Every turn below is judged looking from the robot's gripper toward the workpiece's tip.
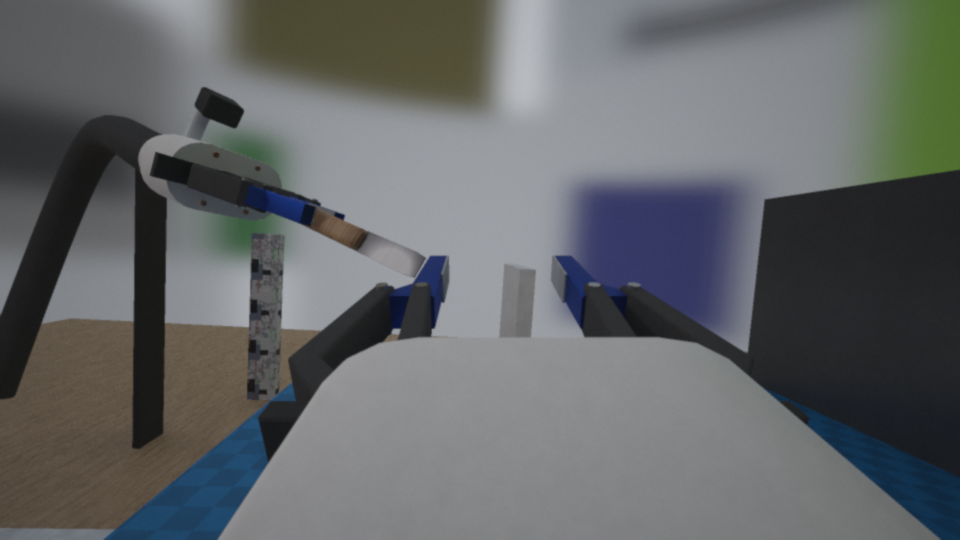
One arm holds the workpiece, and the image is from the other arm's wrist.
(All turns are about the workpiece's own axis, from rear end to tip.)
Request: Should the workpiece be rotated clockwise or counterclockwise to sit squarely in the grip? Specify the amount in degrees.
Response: 18.1° clockwise
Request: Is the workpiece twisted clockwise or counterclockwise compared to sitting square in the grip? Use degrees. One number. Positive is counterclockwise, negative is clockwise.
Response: 18.1
